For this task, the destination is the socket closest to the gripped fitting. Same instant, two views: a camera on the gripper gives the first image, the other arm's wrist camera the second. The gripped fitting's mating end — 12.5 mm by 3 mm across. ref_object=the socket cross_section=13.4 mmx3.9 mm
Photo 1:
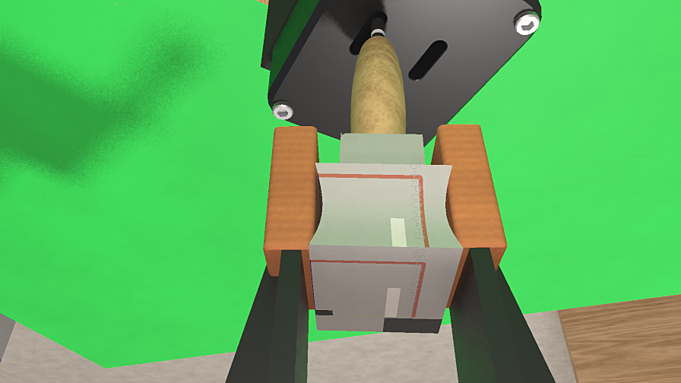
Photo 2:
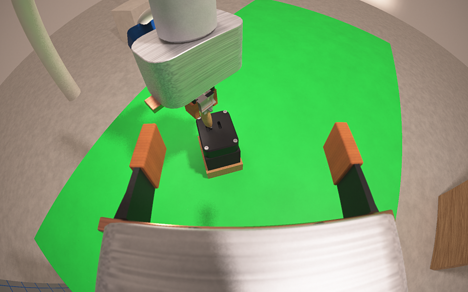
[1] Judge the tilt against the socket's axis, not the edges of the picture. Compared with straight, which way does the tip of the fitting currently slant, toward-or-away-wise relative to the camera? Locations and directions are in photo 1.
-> Away from the camera

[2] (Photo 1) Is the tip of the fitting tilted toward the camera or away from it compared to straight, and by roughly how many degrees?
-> Away from the camera, 2°

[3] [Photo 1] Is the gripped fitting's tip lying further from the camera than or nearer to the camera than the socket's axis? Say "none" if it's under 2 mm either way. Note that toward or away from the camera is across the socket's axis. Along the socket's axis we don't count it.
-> none

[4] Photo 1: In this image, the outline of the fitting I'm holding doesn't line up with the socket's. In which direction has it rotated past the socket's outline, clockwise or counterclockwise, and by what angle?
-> Counterclockwise, 29°.

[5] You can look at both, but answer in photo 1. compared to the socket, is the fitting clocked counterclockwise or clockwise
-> counterclockwise

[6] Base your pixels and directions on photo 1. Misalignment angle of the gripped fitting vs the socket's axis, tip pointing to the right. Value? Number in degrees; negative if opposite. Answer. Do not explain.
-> 2

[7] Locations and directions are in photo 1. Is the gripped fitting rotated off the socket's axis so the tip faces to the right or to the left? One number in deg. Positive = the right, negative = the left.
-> 2

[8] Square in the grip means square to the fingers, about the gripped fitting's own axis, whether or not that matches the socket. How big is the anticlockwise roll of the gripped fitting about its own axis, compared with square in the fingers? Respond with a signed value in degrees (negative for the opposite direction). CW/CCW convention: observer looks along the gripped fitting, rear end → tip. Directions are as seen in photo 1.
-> 0
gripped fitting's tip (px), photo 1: (376, 39)
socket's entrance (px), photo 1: (367, 34)
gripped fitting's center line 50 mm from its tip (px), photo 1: (379, 204)
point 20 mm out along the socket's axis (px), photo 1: (371, 92)
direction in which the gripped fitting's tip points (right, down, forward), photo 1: [0.03, -0.77, 0.64]
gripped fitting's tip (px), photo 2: (209, 127)
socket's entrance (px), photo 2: (207, 128)
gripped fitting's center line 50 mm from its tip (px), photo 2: (202, 103)
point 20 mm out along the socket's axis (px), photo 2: (205, 119)
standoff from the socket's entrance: 0.4 mm
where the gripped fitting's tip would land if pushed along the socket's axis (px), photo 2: (209, 127)
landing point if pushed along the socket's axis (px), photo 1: (376, 38)

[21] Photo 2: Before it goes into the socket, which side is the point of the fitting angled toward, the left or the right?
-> It's angled toward the right.

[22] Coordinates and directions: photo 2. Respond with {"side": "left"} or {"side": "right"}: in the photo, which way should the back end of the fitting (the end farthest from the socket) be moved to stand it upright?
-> {"side": "right"}
